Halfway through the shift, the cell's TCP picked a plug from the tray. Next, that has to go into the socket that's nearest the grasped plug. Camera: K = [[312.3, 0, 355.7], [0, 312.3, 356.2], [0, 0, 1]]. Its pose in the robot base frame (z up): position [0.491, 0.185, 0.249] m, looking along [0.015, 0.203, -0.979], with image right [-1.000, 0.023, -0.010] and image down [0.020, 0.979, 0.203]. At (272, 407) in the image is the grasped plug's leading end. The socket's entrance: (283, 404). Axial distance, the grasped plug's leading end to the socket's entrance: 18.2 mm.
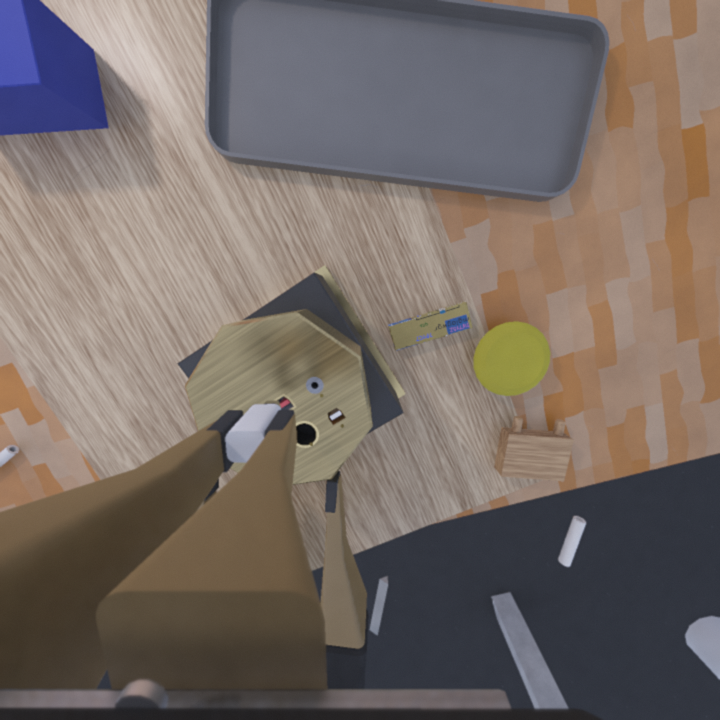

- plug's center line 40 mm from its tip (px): (246, 445)
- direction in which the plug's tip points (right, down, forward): [-0.03, -0.18, 0.98]
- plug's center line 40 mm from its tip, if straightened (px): (242, 448)
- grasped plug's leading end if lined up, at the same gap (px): (274, 417)
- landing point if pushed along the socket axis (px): (281, 395)

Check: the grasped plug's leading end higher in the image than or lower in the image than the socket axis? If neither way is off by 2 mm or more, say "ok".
higher

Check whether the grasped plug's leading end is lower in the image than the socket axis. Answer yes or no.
no

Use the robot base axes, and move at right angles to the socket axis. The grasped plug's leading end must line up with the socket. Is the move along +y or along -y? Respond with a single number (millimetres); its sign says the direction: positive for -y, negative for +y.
-5.3

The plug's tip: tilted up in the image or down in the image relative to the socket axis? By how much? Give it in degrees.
down, 1°

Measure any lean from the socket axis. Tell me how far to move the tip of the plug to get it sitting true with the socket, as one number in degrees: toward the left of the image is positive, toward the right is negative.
-2°

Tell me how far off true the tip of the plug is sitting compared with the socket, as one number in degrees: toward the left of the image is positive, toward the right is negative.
2°

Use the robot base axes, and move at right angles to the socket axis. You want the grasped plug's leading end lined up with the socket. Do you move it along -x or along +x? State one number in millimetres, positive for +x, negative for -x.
-0.4

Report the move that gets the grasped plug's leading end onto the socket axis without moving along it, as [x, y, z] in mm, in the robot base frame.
[-0.4, 5.3, 0.0]

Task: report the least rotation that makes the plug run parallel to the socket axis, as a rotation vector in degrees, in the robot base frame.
[-1, 2, 0]

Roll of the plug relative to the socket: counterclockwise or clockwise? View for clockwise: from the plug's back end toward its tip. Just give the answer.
clockwise

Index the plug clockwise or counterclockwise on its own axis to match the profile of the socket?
counterclockwise

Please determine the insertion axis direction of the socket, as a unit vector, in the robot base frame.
[0.00, 0.00, -1.00]

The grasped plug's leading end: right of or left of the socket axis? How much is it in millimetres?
left, 0.5 mm
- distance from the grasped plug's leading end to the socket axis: 5.3 mm
